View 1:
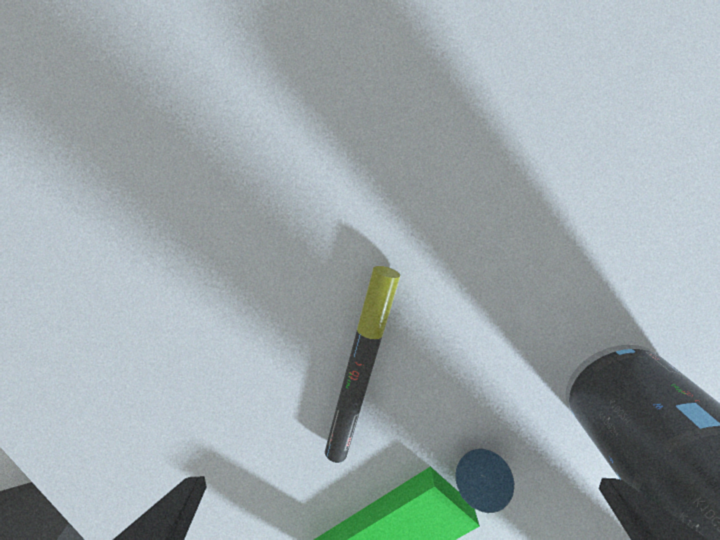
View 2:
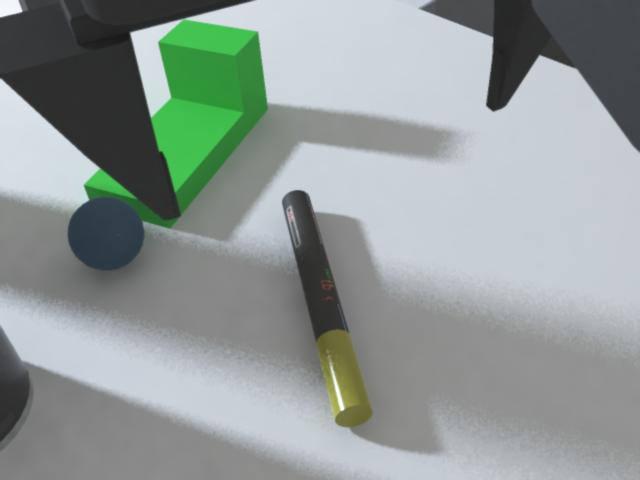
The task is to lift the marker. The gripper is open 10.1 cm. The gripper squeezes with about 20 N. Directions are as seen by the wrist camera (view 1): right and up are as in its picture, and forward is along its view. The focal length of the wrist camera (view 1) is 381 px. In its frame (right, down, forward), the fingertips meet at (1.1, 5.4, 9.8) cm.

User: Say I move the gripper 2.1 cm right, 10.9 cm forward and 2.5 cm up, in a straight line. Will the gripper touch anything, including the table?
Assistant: No.

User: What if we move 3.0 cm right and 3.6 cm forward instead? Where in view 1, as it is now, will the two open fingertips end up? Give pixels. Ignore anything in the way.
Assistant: (333, 424) and (621, 425)

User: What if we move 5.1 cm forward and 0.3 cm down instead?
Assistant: (259, 416) and (516, 417)

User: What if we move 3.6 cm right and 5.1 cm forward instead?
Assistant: (349, 408) and (607, 409)
